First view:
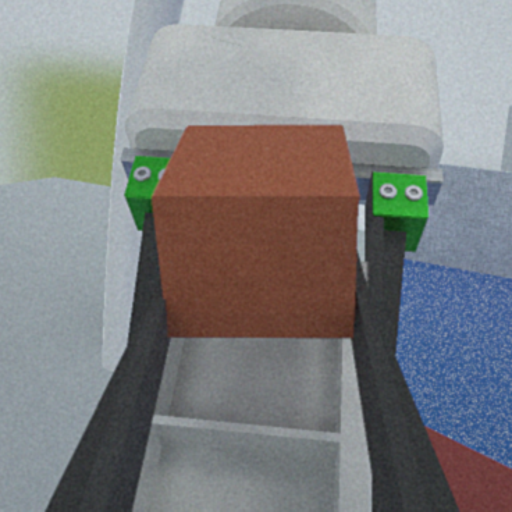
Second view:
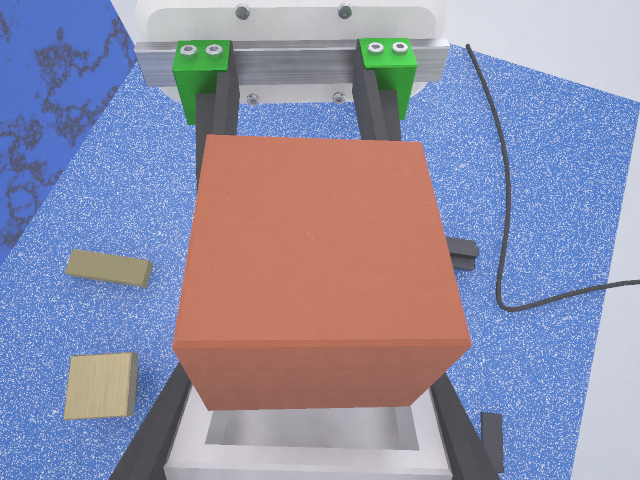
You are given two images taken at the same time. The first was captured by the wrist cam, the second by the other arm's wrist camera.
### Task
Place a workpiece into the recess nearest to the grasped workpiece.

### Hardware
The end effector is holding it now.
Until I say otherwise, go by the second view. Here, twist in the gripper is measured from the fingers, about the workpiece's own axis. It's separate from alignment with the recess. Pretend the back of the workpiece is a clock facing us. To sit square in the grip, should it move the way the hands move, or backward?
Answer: It should move backward, 2°.

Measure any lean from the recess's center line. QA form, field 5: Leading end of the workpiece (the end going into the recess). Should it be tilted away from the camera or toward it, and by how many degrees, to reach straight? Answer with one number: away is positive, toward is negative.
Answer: -24°

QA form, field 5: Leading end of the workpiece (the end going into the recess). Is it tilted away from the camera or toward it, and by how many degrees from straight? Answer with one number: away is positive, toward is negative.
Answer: 24°

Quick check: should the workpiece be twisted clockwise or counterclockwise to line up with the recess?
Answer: clockwise

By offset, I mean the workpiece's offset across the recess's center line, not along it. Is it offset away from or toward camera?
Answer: Toward

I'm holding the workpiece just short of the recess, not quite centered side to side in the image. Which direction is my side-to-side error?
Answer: Leftward.

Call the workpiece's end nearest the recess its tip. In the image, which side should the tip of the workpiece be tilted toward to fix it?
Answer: Right
